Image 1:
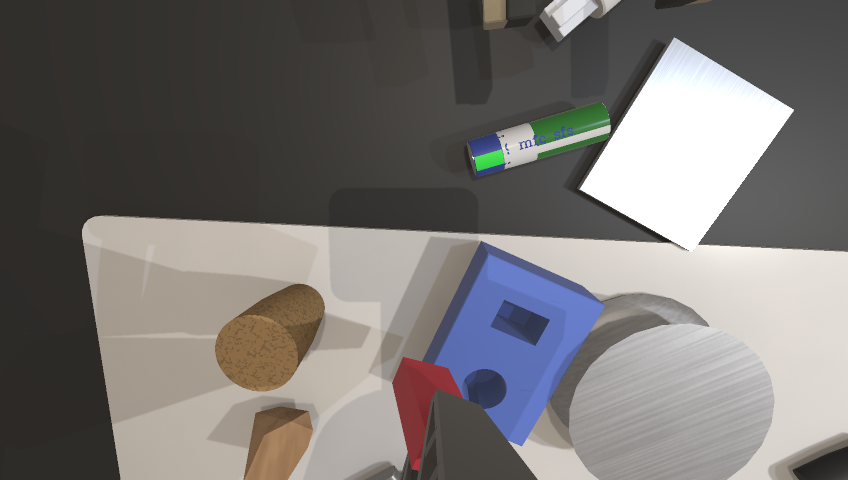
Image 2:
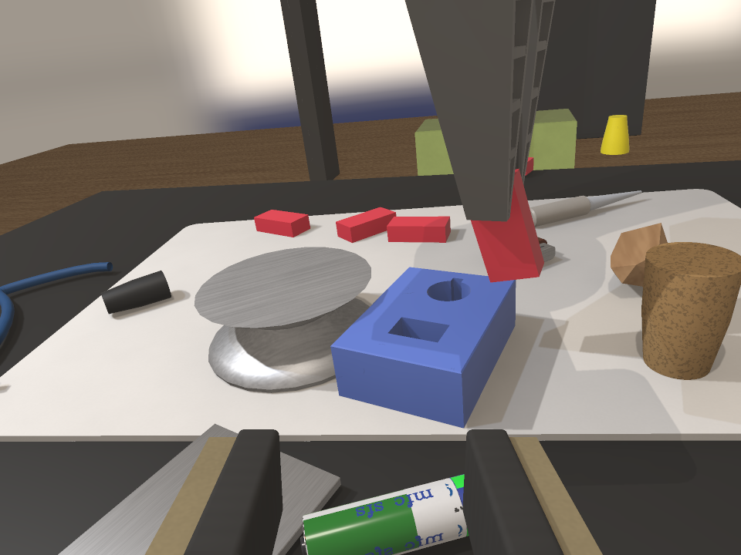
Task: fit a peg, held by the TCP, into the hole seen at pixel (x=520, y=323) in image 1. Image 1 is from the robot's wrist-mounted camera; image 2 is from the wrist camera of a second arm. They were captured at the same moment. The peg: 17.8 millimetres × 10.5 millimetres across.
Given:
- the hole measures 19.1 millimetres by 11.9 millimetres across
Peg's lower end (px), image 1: (420, 375)
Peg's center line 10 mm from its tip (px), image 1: (427, 393)
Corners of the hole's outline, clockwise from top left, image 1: (504, 299), (550, 319), (535, 346), (490, 326)
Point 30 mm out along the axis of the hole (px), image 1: (542, 366)
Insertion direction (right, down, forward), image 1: [0.03, -0.21, 0.98]
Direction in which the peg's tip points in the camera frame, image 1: [-0.22, -0.23, 0.95]
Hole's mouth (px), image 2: (418, 329)
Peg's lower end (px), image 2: (517, 272)
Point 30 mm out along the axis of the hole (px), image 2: (412, 252)
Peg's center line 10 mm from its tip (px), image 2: (510, 248)
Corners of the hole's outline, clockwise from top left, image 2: (401, 317), (449, 325), (437, 342), (387, 333)
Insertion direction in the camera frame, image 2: [0.11, 0.90, 0.43]
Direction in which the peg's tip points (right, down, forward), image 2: [0.36, 0.86, 0.36]
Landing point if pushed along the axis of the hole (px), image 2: (516, 303)
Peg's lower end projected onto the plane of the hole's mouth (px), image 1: (422, 356)

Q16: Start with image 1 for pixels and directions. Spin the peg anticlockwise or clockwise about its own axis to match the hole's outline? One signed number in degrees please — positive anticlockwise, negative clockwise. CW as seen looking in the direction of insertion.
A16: -2

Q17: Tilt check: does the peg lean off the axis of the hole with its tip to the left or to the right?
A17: Left

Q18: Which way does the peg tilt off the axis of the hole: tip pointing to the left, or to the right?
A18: Left

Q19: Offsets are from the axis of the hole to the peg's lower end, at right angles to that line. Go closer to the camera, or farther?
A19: Closer.

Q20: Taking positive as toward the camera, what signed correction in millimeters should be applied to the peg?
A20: +7 mm
